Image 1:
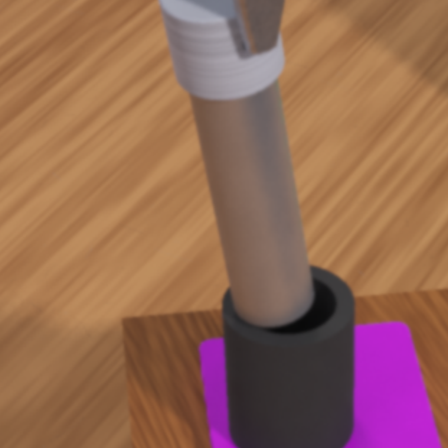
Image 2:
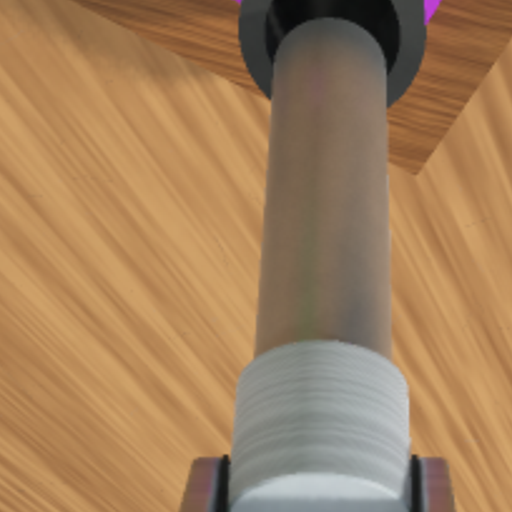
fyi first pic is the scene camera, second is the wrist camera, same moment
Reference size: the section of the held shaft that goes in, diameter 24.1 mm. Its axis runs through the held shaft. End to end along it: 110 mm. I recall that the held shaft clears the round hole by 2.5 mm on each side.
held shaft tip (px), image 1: [273, 298]
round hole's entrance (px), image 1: [288, 303]
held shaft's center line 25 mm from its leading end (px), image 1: [261, 235]
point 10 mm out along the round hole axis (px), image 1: [287, 277]
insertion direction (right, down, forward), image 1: [-0.04, 0.76, 0.64]
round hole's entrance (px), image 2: [332, 38]
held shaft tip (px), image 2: [330, 70]
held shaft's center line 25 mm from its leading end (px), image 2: [328, 150]
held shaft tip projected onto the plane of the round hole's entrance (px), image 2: [330, 61]
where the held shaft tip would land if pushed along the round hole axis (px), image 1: [274, 308]
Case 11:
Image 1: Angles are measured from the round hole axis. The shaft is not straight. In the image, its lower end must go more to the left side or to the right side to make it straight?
left
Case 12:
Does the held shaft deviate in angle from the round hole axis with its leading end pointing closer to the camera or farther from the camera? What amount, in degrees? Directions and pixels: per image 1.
5 deg farther
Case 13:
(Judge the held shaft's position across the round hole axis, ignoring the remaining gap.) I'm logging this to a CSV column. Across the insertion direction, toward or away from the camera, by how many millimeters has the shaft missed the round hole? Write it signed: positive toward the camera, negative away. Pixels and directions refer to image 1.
2.4
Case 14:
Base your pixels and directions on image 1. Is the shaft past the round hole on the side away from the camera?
No
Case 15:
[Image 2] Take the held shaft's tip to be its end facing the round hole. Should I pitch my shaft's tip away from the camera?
Yes.
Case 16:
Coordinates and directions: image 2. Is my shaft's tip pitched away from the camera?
No.
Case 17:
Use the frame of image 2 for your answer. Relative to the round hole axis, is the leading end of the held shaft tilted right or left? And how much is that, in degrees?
1 deg left
